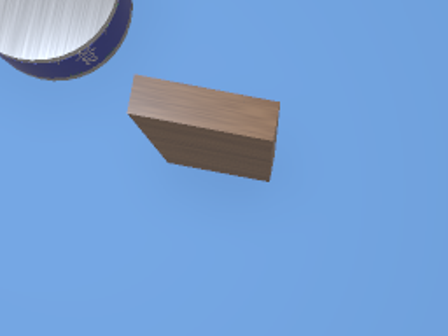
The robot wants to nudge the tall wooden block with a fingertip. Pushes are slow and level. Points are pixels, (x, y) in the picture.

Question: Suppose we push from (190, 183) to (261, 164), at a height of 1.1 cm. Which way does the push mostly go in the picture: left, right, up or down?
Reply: right

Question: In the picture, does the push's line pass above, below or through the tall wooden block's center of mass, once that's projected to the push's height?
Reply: Below it

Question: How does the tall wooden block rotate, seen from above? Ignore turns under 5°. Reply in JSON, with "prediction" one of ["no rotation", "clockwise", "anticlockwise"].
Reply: {"prediction": "anticlockwise"}
